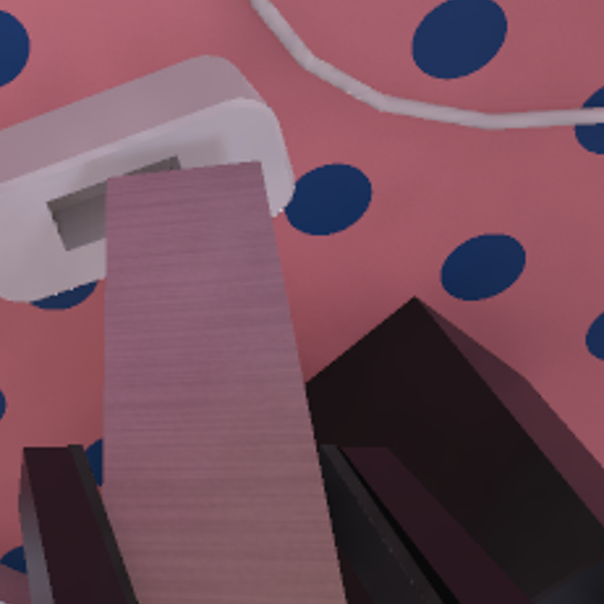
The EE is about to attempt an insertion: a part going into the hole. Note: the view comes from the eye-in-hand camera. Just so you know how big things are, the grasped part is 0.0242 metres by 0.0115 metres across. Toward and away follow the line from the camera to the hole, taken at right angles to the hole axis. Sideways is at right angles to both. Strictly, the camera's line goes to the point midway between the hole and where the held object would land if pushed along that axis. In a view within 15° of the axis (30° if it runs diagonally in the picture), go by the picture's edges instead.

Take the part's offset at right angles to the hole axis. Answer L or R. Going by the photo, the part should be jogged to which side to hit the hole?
L
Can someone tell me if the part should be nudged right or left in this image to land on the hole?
It should be nudged left.
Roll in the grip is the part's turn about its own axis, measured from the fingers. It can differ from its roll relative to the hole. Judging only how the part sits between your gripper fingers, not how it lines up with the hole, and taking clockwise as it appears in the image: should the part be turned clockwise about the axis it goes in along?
Yes
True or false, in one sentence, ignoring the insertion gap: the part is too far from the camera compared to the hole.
False, it is not too far from the camera.
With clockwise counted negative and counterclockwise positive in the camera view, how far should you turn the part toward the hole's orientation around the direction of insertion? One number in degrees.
+6°
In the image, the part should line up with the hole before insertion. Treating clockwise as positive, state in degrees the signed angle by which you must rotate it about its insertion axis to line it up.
-6°
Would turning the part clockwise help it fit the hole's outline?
No.
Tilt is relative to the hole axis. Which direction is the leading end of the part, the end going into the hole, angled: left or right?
right
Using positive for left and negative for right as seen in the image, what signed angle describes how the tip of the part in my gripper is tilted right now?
-15°
